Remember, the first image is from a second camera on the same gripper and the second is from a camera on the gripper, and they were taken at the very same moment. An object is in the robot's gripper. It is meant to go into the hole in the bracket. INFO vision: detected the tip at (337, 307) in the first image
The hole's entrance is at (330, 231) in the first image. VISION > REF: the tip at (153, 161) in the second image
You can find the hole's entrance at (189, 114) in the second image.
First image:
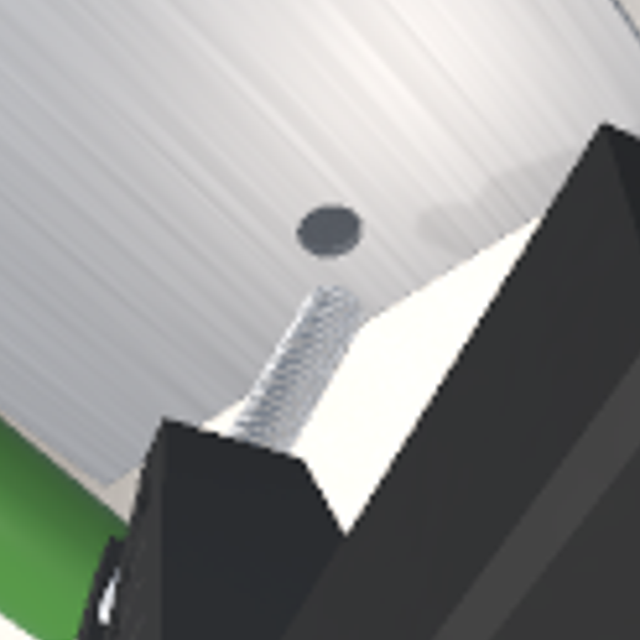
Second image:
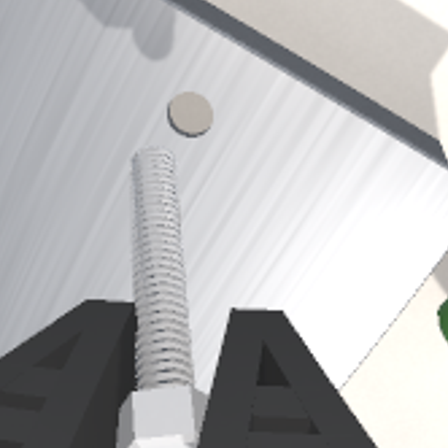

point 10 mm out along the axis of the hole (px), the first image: (340, 301)
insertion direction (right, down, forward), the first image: [-0.08, -0.76, 0.65]
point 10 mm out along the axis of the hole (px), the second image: (172, 140)
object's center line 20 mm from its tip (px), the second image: (161, 315)
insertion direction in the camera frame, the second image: [0.02, -0.30, 0.95]
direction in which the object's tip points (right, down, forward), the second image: [-0.19, -0.65, 0.74]
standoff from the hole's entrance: 13.1 mm
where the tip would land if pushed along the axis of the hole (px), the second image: (178, 124)
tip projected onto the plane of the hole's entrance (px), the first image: (323, 214)
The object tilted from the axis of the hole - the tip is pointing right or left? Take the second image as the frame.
left
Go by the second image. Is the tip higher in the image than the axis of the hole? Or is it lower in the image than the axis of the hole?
lower
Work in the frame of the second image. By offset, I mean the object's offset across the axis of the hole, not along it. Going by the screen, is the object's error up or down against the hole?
The error is down on the screen.
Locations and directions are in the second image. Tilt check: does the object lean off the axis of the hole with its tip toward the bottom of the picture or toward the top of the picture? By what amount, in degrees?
23.3 degrees up
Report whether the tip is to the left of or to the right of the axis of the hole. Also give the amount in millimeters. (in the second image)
1.6 mm left
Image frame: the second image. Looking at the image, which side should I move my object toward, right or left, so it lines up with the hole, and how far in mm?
Right, 1.6 mm
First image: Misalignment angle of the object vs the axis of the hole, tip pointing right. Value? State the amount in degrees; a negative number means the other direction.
26.5
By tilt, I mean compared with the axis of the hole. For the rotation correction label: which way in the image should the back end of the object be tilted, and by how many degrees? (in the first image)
Right, 26.5°
